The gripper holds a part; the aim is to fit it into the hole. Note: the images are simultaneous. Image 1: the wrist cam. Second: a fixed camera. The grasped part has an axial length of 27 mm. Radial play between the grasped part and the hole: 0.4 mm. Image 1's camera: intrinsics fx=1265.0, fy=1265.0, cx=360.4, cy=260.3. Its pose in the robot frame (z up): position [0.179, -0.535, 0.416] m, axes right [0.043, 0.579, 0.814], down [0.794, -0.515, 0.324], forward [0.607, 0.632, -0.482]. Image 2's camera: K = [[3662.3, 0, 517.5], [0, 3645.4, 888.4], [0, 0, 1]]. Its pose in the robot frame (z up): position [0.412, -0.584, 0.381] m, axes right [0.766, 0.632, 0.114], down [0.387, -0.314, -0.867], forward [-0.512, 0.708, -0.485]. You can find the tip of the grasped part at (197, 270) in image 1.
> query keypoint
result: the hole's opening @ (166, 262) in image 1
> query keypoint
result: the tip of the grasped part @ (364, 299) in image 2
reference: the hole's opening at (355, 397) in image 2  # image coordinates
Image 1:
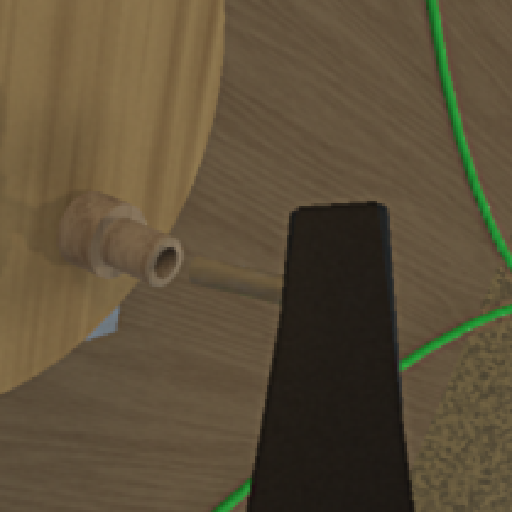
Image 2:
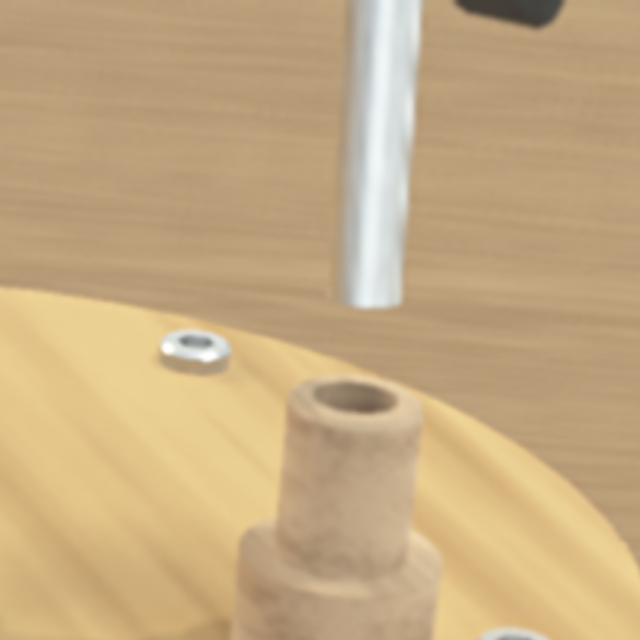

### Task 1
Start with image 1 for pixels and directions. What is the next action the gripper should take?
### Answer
Tilt the part's rear end 8° toward the bottom of the picture, pivoting on its tip. Shift the part 0.8 mm toward the bottom of the picture. Then slide it straight in.
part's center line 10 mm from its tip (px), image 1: (254, 283)
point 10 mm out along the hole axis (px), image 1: (218, 285)
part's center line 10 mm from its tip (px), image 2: (376, 118)
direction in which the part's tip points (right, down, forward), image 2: [-0.08, 0.93, 0.35]
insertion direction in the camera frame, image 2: [-0.11, 0.87, 0.49]
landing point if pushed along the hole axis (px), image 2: (355, 392)
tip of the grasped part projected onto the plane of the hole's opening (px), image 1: (168, 257)
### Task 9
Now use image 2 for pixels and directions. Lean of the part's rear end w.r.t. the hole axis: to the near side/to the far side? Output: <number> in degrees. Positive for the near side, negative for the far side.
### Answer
-8
